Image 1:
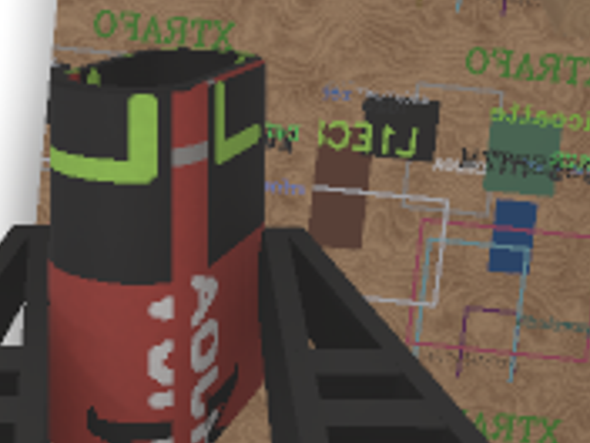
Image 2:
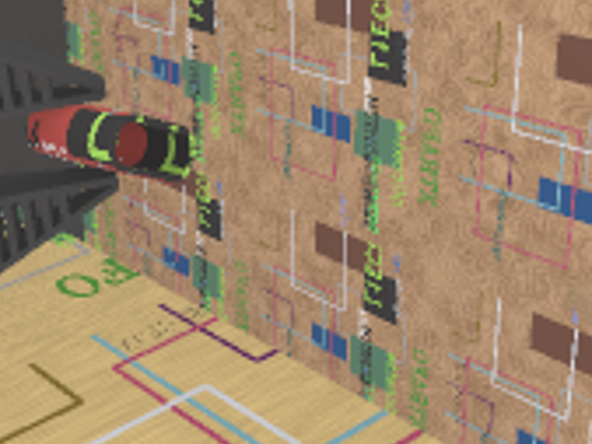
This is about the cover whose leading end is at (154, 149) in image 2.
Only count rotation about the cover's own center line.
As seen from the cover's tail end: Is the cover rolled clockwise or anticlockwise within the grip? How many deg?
anticlockwise, 27 degrees
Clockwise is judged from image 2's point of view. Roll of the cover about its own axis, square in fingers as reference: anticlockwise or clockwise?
clockwise
